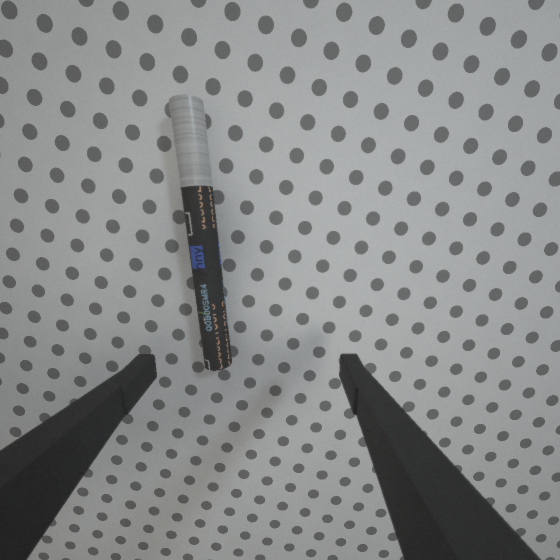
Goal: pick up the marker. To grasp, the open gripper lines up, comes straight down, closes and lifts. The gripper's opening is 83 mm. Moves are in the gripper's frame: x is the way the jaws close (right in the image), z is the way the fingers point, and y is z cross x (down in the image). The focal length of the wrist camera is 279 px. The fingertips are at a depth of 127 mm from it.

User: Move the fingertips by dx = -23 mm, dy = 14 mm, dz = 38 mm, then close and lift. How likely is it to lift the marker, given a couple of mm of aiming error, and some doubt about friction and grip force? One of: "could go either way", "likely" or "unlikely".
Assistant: likely
